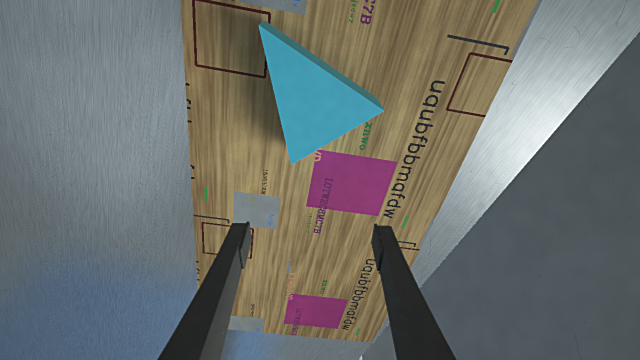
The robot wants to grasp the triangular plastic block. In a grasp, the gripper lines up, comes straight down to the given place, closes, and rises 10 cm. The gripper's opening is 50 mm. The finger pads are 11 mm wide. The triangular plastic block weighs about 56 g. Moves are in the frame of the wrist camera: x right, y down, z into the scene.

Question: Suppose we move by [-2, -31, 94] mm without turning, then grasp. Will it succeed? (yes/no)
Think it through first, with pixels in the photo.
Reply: Open fingertips: [277, 165] and [347, 167]
Their height above the table: 9 mm
Way in: clear.
Between the pads: nothing. They close 4 mm to the side of it.
Answer: no
